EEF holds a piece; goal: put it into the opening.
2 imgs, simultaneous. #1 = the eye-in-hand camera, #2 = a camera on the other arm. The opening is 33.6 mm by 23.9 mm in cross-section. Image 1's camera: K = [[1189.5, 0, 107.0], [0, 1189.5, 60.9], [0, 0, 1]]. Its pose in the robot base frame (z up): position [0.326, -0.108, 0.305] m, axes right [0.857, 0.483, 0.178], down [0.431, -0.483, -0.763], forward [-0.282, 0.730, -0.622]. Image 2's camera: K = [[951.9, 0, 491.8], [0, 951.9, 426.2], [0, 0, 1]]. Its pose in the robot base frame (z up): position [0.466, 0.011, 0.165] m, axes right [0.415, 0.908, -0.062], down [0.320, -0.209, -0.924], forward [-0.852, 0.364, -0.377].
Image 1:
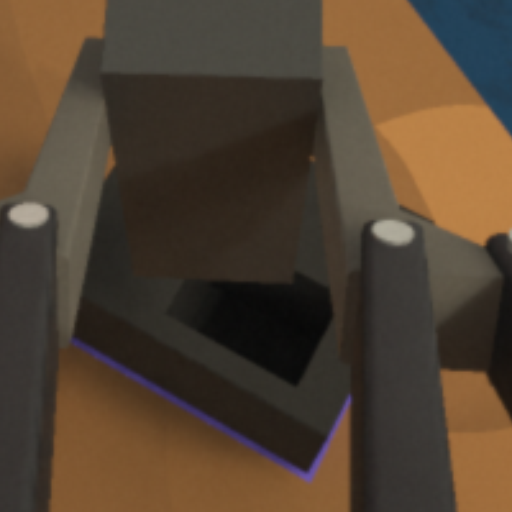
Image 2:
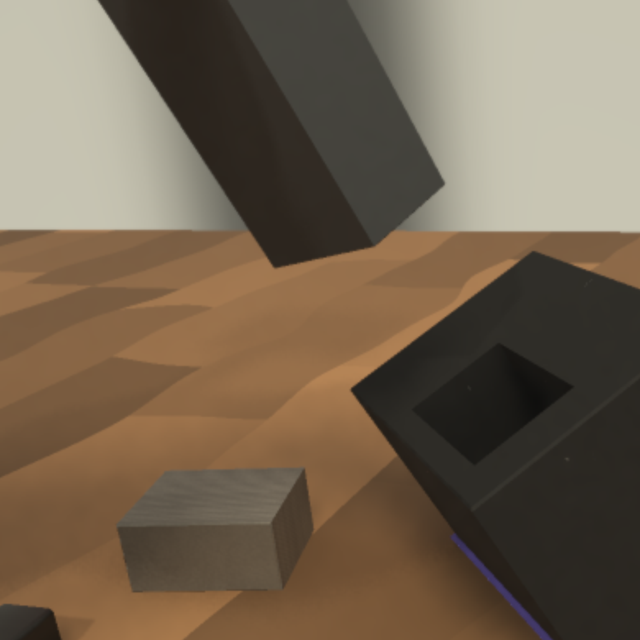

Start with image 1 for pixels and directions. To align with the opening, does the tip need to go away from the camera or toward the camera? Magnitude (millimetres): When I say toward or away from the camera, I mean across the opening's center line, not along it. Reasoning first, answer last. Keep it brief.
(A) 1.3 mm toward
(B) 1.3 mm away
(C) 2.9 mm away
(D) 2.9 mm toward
Image 1: tip at (214, 230), opening at (254, 305)
Image 2: tip at (357, 227), opening at (487, 398)
Let g be the gap along the axis, d the offset away from image 1's camera, and s the offset to the right in image 1
s ≈ -10.2 mm
In image 1 it looks 13.0 mm out along the axis: 0.27 g + 0.96 d + 0.06 s = 13.0
In image 2 it looks 40.1 mm out along the axis: 0.88 g + 0.26 d - 0.4 s = 40.1
Solving: g = 40.1 mm, d = 2.9 mm
=> D

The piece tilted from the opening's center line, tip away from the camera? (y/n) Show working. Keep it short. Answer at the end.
Tip at (214, 230)
50 mm back along its center line: (213, 111)
If it were straight, that would be at (219, 129)
The difference has a component of 17.6 px away from the camera
At about 5.54 px/mm, that's 17.6 / 5.54 = 3.2 mm
Its tail end leans asin(3.2 / 50) = 4° that way, so its tip points toward the camera
=> no

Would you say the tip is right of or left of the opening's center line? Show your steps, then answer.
Tip at (214, 230), opening at (254, 305)
Gap along the axis ≈ 40.2 mm
Pushed straight in, it lands at (211, 287)
Its miss has a component of 44.6 px left
Scale that way ≈ 4.38 px/mm
Offset = 44.6 / 4.38 = 10.2 mm
=> left

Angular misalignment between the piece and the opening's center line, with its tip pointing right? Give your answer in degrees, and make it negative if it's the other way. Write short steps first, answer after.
Tip at (214, 230)
50 mm back along its center line: (213, 111)
If it were straight, that would be at (219, 129)
The difference has a component of 7.9 px left
At about 6.1 px/mm, that's 7.9 / 6.1 = 1.3 mm
Its tail end leans asin(1.3 / 50) = 1° that way, so its tip points right
=> 1

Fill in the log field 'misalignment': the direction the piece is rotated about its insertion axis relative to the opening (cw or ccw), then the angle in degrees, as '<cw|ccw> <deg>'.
ccw 27

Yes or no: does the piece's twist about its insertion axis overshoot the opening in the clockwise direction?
No
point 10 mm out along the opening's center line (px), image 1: (256, 292)
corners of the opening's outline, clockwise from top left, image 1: (214, 227), (344, 296), (296, 388), (164, 313)
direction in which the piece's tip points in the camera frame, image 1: [0.08, 0.51, 0.85]
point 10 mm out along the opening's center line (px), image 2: (463, 360)
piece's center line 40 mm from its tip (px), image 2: (235, 23)
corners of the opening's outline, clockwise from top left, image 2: (411, 409), (498, 342), (574, 386), (474, 465)
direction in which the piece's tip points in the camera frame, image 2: [0.45, 0.77, 0.45]
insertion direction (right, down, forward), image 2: [0.47, 0.73, 0.50]
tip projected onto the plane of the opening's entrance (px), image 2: (462, 387)

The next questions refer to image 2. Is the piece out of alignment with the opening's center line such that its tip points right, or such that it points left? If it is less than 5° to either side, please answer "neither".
neither

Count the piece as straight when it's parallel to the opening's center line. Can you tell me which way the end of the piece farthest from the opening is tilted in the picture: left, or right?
Right
